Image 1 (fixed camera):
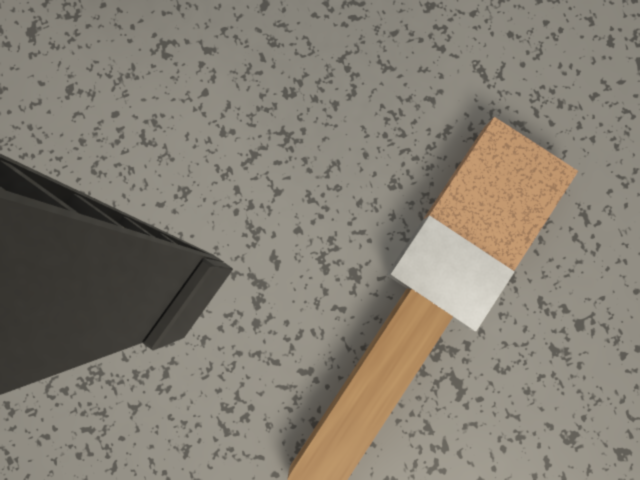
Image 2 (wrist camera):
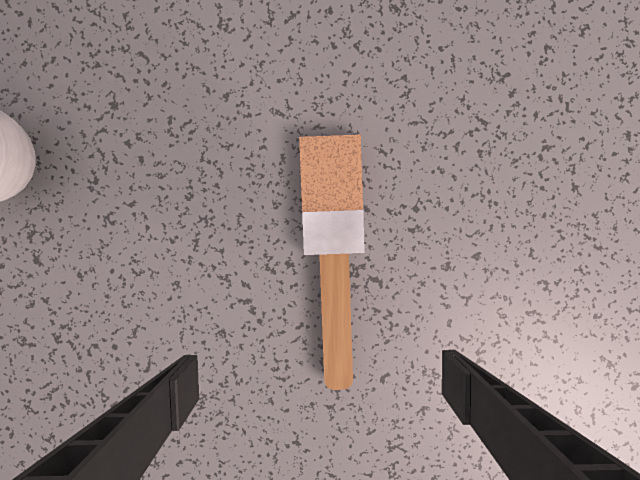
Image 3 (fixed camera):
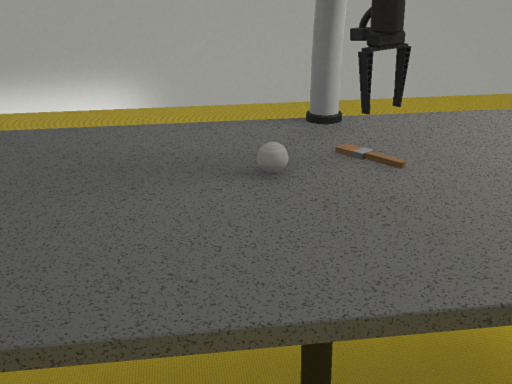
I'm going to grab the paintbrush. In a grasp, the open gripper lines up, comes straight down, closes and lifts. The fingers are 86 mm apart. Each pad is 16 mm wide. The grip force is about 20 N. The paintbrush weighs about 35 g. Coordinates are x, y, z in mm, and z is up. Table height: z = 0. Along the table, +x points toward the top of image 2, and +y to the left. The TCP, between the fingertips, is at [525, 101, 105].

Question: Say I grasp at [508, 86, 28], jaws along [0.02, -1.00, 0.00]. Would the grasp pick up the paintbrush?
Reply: No.
